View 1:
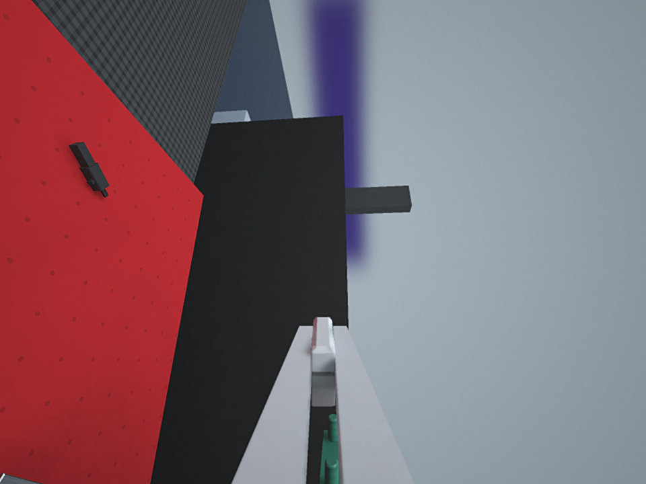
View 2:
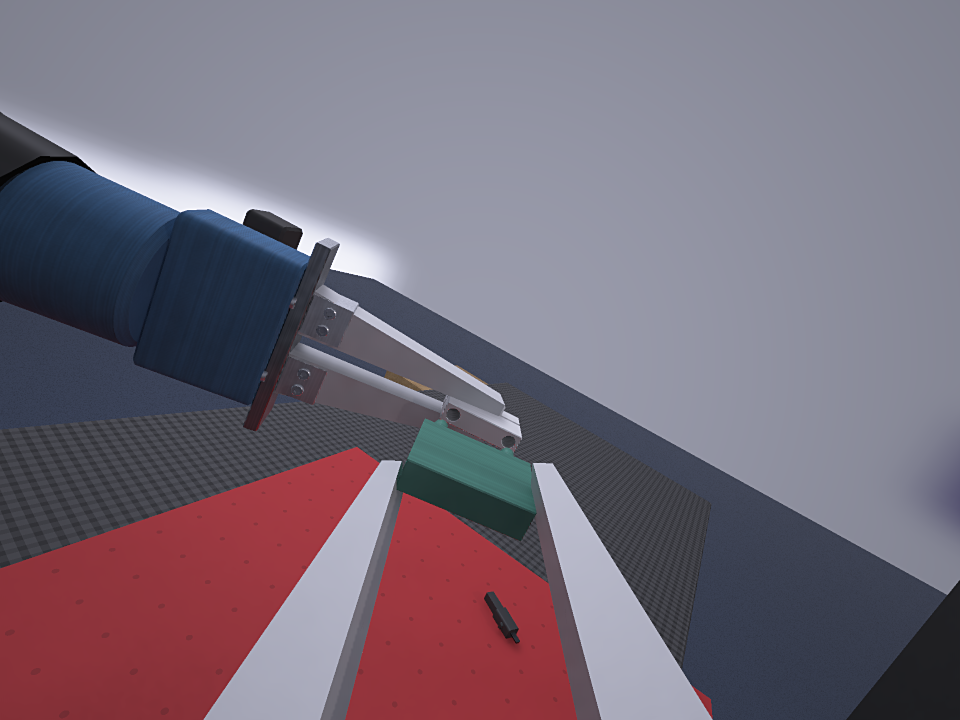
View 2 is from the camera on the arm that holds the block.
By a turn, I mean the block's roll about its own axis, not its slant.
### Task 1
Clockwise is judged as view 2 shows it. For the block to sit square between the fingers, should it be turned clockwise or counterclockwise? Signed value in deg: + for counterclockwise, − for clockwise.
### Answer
22
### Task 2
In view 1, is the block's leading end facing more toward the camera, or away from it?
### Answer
toward
